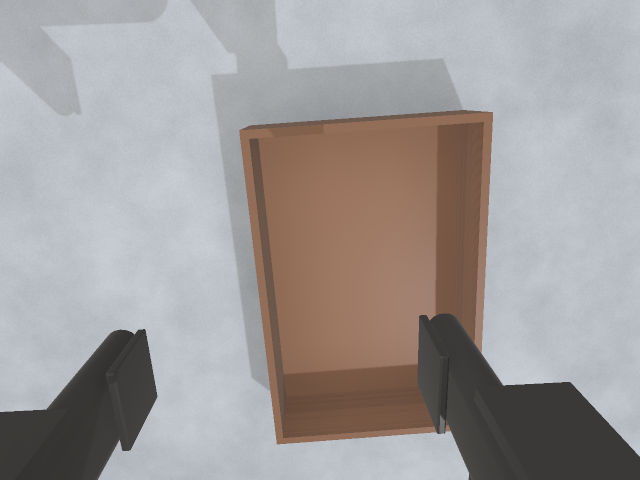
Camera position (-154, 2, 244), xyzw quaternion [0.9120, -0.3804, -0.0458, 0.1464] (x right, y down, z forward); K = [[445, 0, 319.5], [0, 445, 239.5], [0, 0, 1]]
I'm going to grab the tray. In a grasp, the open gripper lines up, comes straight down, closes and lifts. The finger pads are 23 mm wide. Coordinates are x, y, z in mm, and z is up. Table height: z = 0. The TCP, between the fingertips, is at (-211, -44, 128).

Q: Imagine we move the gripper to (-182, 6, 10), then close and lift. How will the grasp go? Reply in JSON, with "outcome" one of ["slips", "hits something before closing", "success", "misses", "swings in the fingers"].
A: {"outcome": "hits something before closing"}

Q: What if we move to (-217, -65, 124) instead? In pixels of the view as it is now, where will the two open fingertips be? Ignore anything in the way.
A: (197, 408) and (444, 394)

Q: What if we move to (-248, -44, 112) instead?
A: (99, 404) and (327, 392)
